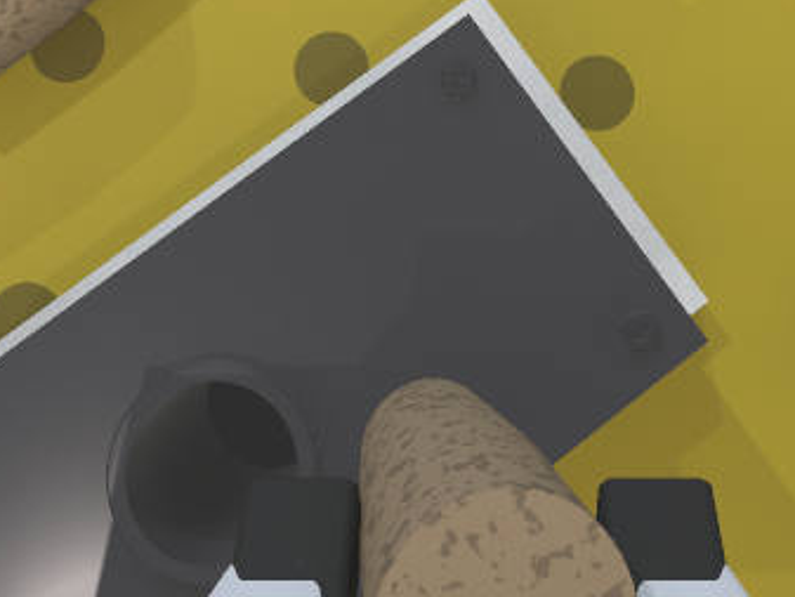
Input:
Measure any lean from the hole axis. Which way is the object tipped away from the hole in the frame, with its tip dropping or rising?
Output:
rising

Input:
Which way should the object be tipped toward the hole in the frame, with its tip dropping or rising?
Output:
dropping

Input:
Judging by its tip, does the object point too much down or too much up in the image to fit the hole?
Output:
up

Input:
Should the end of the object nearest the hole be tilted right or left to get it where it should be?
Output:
right

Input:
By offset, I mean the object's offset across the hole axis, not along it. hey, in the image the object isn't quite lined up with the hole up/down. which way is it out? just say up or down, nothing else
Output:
up

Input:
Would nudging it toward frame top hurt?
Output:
Yes

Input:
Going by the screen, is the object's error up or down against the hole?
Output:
The error is up on the screen.

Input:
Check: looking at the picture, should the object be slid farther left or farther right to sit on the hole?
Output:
Farther left

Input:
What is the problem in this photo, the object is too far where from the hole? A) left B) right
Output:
B
